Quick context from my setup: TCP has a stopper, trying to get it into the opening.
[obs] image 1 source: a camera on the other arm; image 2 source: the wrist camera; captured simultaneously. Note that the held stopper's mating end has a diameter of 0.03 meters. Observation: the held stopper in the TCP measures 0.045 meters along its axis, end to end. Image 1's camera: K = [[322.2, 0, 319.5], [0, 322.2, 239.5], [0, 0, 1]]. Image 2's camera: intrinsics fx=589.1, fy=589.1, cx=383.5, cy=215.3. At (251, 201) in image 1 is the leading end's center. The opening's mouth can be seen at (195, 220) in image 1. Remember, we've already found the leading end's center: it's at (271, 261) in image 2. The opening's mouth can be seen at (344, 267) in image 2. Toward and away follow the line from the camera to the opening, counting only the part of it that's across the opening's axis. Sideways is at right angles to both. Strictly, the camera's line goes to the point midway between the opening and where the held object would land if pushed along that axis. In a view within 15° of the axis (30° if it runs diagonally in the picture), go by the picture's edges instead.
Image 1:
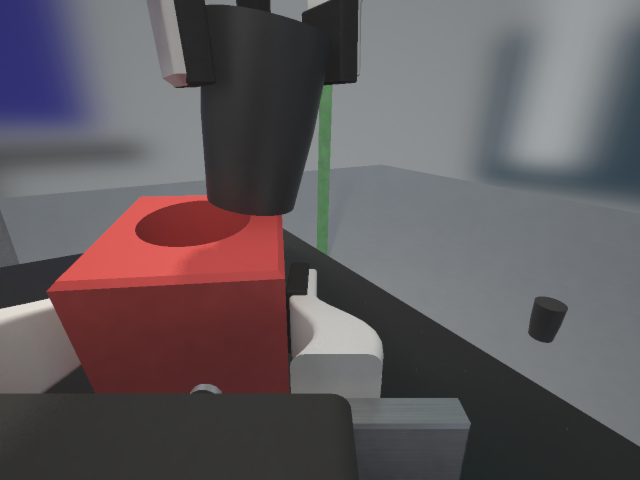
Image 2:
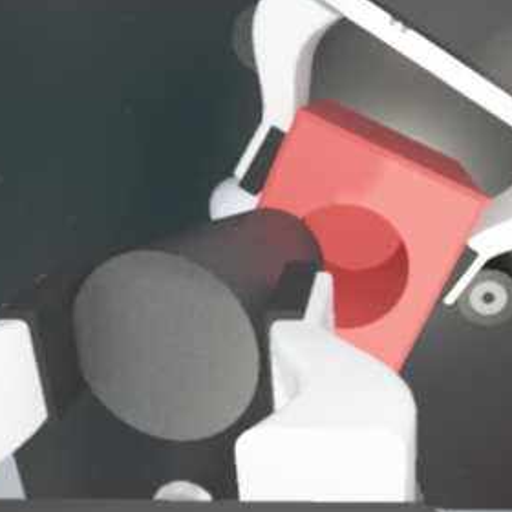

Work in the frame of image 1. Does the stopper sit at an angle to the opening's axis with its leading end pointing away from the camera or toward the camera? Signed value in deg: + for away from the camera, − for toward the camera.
-3
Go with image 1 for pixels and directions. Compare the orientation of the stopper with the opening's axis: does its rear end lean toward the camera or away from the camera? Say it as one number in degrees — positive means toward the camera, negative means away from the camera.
-3
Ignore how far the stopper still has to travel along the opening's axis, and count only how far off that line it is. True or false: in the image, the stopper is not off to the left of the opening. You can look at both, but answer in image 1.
True
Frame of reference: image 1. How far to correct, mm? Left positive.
16 mm
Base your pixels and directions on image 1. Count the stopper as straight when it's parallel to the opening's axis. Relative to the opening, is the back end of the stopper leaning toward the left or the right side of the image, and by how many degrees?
Toward the right side, 10 degrees
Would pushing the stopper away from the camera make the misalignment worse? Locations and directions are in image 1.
Yes
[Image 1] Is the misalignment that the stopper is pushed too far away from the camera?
Yes
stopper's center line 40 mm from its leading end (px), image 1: (266, 48)
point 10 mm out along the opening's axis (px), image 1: (189, 186)
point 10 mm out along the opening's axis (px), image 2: (340, 282)
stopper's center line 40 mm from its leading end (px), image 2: (178, 336)
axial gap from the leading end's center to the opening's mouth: 4 mm
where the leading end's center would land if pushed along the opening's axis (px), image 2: (274, 256)
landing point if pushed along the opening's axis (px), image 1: (252, 212)
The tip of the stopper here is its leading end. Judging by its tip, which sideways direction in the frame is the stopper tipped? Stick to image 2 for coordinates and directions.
Right
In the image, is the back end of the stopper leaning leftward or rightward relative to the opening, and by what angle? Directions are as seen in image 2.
Leftward, 10°
